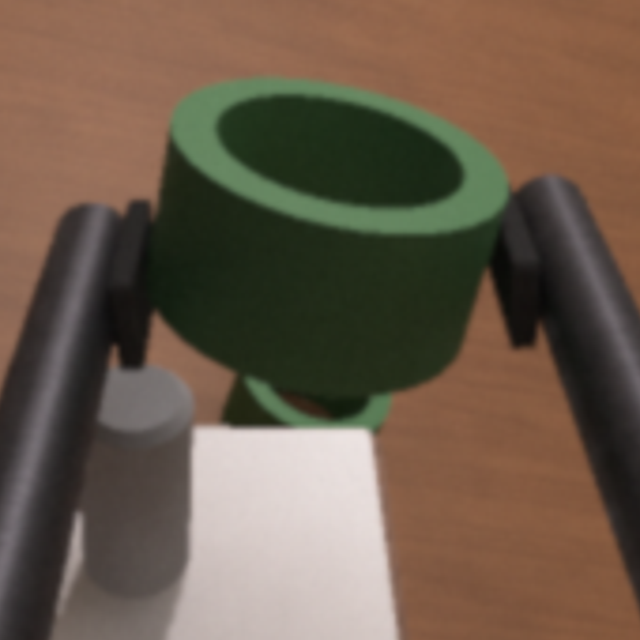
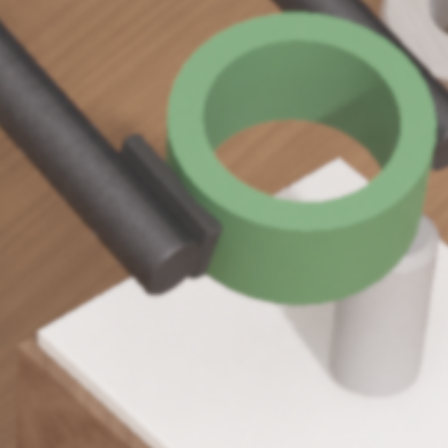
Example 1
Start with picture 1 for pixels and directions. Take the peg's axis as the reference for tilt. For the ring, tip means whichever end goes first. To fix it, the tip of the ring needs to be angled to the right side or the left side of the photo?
It needs to be angled to the right side.
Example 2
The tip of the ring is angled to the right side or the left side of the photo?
It is angled to the left side.
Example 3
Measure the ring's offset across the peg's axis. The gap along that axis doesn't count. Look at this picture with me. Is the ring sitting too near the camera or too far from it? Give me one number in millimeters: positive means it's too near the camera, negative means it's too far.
+1.3 mm
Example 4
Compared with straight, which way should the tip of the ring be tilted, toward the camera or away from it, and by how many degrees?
Away from the camera, 8°
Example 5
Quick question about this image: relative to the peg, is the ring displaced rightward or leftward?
It's displaced rightward.
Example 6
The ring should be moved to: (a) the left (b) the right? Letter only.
a
